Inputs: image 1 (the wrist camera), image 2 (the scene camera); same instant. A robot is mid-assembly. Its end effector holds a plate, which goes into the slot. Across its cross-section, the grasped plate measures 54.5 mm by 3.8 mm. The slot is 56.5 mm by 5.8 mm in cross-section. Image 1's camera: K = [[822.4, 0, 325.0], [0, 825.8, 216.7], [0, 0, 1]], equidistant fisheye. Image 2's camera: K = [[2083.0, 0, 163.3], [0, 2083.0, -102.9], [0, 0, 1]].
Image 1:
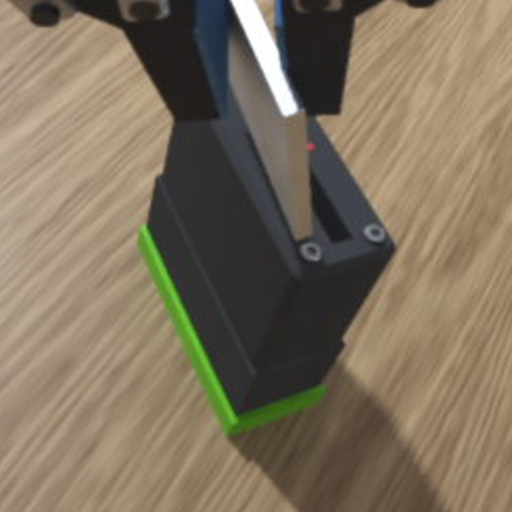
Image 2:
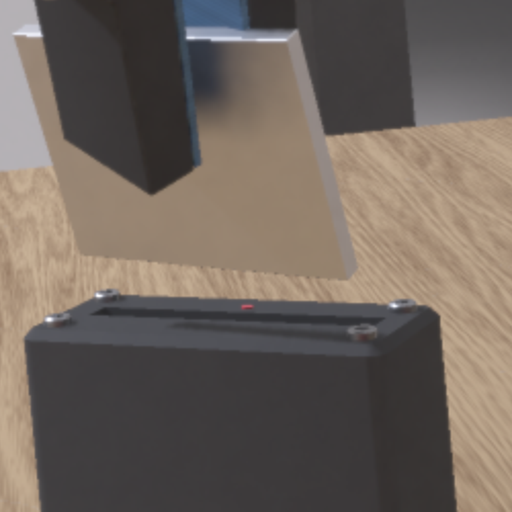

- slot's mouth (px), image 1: (289, 151)
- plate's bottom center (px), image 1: (262, 139)
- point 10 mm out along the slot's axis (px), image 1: (300, 124)
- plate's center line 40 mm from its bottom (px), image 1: (246, 18)
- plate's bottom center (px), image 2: (213, 262)
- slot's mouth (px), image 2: (233, 316)
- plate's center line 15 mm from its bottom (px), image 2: (192, 186)
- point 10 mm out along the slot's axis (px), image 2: (227, 260)
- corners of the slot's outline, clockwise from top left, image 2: (88, 315), (104, 307), (386, 317), (373, 326)
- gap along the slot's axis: 13 mm
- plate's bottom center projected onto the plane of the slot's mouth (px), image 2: (220, 337)
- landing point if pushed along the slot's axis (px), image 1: (250, 175)
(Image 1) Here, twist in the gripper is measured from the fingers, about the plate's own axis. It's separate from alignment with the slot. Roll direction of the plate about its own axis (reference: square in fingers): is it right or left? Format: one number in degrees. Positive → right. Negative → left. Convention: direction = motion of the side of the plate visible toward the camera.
19
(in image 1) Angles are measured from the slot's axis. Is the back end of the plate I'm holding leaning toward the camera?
Yes.
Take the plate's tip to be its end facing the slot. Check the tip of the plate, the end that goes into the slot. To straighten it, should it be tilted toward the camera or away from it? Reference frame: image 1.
Toward the camera
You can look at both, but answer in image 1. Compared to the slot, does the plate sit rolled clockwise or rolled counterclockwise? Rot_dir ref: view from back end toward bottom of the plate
clockwise
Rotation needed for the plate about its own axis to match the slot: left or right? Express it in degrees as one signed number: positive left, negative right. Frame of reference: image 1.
-6
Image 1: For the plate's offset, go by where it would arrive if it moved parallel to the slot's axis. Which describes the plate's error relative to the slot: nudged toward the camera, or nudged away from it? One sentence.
It's nudged toward the camera.
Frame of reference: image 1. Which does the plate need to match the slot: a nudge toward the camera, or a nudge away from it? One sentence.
It needs a nudge away from the camera.
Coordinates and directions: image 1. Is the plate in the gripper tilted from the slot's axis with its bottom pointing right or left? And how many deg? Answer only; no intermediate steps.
right, 14°
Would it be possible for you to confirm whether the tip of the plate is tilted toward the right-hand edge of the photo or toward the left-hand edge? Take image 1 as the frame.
It is tilted toward the right-hand edge.
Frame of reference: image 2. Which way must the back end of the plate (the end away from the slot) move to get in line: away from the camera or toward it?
Away from the camera
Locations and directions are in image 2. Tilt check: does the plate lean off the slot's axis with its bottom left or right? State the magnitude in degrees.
right, 9°
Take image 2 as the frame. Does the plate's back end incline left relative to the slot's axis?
yes
